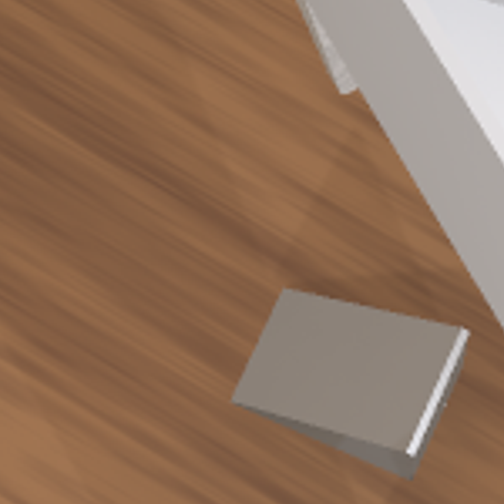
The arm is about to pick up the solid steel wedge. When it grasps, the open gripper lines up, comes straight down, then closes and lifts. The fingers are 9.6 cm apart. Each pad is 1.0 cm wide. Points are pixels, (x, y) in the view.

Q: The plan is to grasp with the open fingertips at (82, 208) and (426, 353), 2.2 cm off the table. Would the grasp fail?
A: Yes.
